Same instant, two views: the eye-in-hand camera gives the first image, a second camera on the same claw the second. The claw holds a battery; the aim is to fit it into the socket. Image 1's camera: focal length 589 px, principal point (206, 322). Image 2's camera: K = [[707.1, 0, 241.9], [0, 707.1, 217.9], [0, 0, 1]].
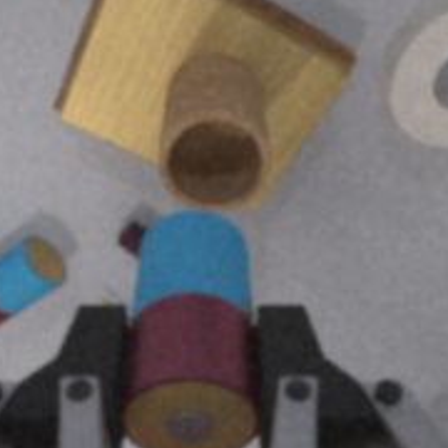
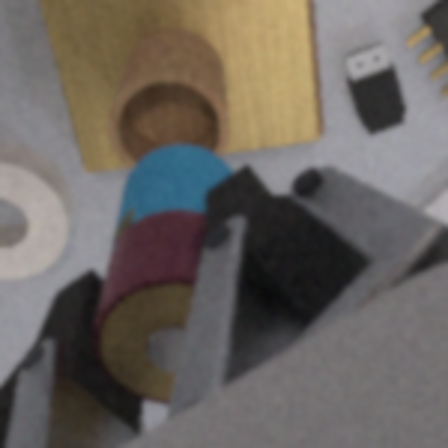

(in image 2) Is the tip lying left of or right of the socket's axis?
Right
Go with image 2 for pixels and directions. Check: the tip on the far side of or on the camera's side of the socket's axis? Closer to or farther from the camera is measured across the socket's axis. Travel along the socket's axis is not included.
Camera's side
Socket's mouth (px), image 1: (214, 165)
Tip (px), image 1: (194, 254)
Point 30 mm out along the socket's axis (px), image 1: (215, 223)
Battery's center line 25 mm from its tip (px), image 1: (192, 327)
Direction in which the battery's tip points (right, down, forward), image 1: [0.00, -0.70, 0.72]
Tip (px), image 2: (183, 198)
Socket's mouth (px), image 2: (169, 130)
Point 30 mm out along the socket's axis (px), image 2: (164, 178)
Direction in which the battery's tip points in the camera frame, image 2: [-0.05, -0.49, 0.87]
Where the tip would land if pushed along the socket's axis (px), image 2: (186, 122)
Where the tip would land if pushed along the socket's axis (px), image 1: (196, 162)
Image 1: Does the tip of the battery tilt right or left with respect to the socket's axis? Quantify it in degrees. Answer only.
0 degrees
